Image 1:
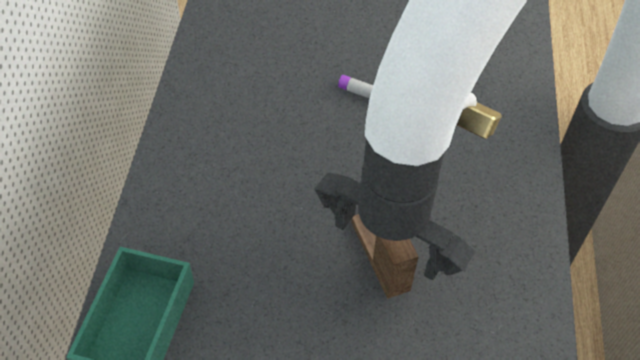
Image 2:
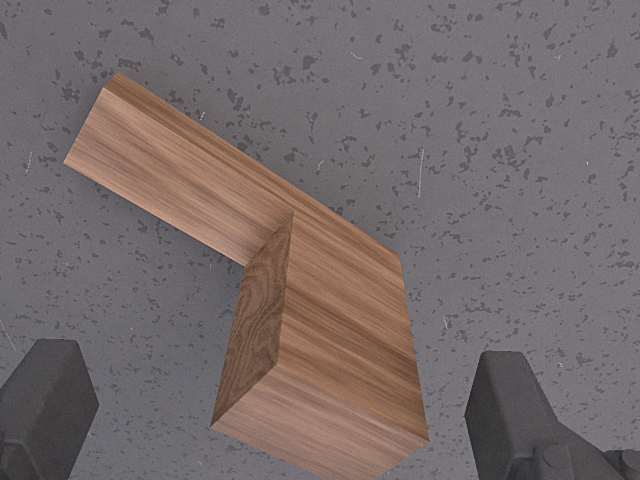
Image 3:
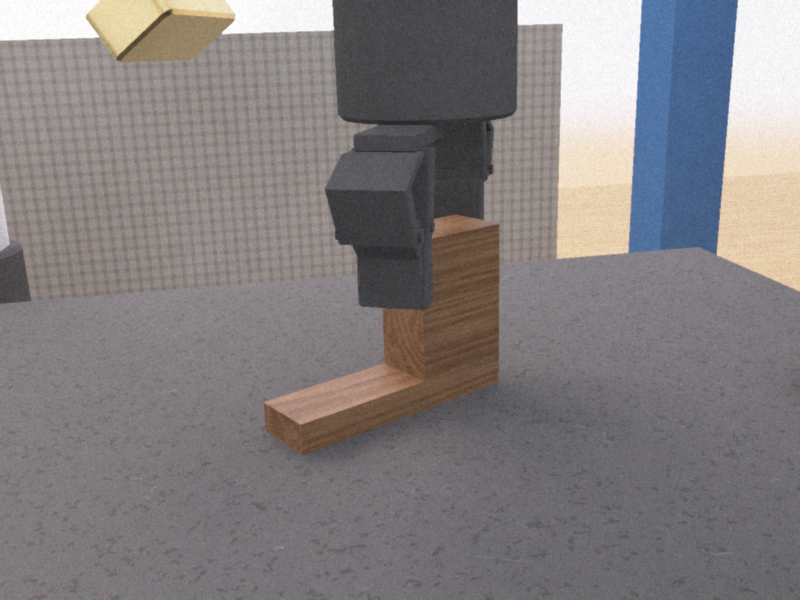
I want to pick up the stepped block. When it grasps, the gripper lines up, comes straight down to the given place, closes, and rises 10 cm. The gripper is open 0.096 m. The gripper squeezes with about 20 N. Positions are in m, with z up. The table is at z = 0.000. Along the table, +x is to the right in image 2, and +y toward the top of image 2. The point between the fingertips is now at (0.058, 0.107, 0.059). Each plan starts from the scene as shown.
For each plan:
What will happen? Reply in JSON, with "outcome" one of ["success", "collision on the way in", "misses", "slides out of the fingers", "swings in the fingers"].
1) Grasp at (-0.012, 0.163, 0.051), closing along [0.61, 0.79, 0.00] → {"outcome": "misses"}
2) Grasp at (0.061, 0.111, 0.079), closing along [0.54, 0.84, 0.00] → {"outcome": "misses"}
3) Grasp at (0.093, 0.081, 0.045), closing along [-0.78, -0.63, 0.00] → {"outcome": "slides out of the fingers"}
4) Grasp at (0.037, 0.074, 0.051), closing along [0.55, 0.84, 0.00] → {"outcome": "collision on the way in"}
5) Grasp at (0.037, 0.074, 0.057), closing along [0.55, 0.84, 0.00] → {"outcome": "collision on the way in"}
